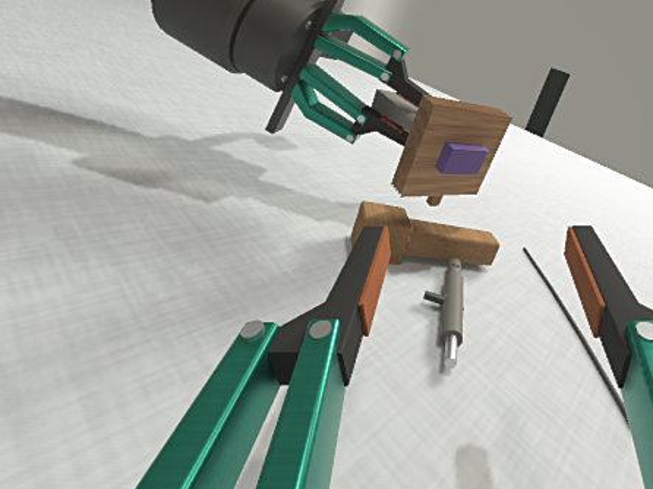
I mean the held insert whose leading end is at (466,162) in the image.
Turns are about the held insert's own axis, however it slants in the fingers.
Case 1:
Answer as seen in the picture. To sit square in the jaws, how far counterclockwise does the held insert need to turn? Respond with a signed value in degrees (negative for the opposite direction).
-9.5
